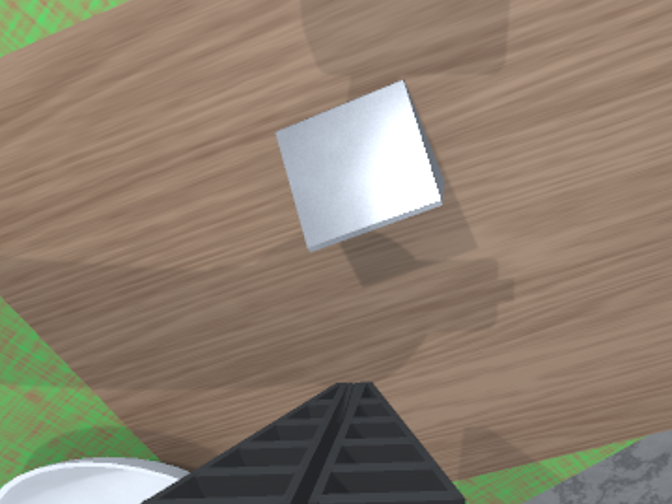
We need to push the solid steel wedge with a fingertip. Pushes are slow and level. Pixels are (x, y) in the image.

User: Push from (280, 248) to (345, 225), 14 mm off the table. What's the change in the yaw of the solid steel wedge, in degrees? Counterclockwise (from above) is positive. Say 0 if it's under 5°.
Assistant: 27

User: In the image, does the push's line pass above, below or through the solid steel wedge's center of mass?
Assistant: Below it

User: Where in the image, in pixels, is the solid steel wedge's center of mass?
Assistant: (365, 176)
